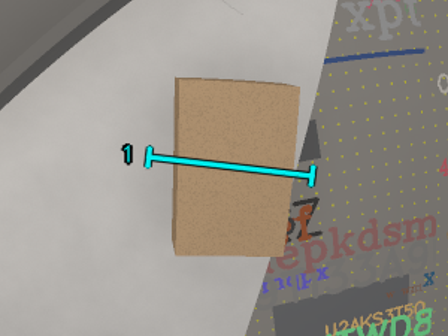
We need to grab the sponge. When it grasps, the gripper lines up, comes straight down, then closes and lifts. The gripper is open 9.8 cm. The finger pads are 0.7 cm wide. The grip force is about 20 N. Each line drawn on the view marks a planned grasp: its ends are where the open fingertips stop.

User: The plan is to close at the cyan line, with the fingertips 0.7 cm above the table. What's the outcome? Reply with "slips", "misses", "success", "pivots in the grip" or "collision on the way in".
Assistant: slips
